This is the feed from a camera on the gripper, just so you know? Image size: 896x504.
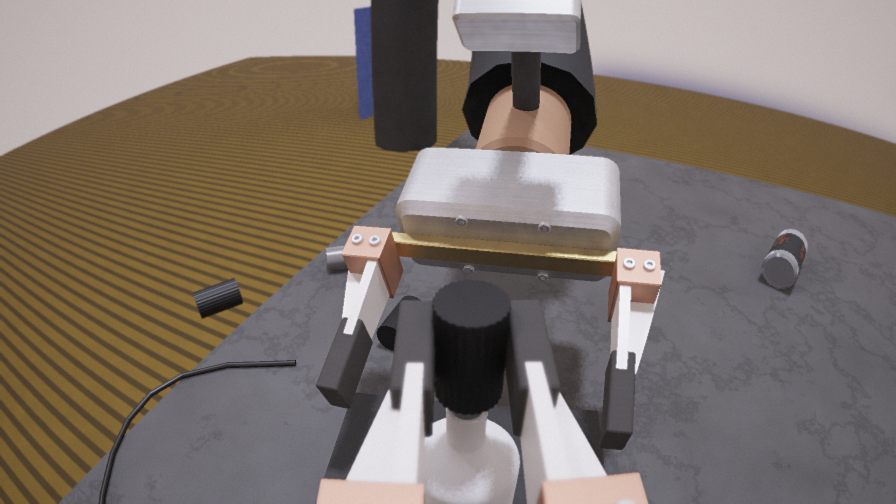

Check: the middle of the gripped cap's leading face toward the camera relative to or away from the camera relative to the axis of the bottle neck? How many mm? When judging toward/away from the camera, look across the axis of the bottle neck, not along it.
0.8 mm toward

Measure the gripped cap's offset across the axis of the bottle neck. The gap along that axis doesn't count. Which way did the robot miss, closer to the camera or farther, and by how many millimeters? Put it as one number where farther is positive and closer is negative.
-0.8 mm

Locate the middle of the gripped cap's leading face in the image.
(468, 389)

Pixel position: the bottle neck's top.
(467, 407)

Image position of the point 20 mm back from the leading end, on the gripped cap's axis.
(470, 335)

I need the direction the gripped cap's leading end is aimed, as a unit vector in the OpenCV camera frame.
[0.00, 0.85, 0.53]

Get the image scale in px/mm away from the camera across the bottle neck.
2.6

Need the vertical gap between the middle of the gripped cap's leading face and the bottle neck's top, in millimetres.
8.6

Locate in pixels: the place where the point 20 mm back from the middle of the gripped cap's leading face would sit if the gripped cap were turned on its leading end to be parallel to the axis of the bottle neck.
(470, 335)

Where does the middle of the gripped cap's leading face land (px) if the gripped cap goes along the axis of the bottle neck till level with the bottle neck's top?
(467, 409)

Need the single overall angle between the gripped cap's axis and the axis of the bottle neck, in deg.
0
